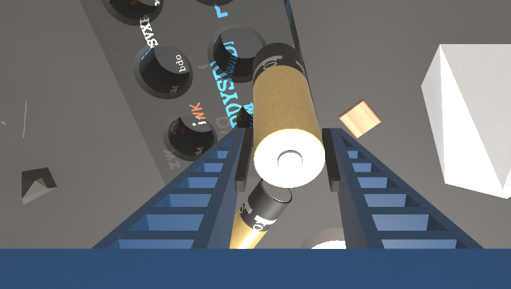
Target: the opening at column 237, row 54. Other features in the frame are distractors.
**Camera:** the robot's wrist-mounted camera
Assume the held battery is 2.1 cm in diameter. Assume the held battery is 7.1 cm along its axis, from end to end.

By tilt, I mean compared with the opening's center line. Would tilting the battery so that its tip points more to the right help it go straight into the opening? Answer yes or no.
yes
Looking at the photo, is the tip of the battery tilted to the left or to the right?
To the left.
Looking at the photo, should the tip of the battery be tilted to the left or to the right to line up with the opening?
To the right.
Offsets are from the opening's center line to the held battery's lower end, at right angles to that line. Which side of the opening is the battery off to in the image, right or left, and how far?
Right, 17.3 mm
